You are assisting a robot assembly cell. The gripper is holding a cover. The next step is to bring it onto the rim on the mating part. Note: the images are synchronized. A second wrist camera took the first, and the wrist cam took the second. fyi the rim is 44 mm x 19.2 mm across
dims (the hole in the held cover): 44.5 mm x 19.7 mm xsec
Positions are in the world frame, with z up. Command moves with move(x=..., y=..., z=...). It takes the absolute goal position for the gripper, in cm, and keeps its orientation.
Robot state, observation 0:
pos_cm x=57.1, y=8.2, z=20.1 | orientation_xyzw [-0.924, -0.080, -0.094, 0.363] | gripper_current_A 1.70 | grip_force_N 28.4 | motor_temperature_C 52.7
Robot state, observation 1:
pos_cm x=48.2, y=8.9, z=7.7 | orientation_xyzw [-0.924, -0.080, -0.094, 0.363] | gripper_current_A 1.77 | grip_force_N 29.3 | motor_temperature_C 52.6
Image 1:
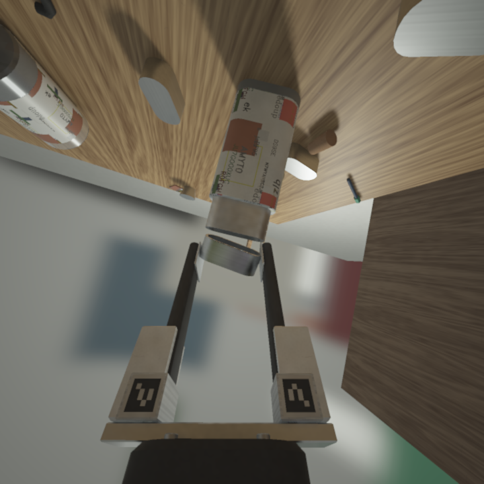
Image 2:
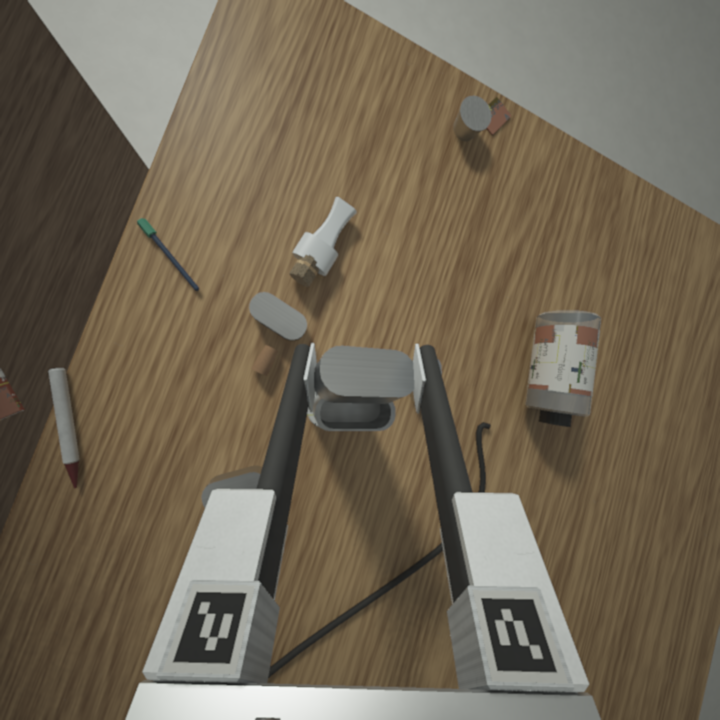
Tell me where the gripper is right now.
x=48.2, y=8.9, z=7.7

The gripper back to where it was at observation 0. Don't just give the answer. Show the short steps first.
Now at x=48.2, y=8.9, z=7.7
Move by x=8.9, y=-0.7, z=12.4
x: 48.2 + 8.9 = 57.1
y: 8.9 - 0.7 = 8.2
z: 7.7 + 12.4 = 20.1
Answer: move(x=57.1, y=8.2, z=20.1)

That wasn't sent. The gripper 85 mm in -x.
move(x=39.7, y=8.9, z=7.7)

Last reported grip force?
29.3 N
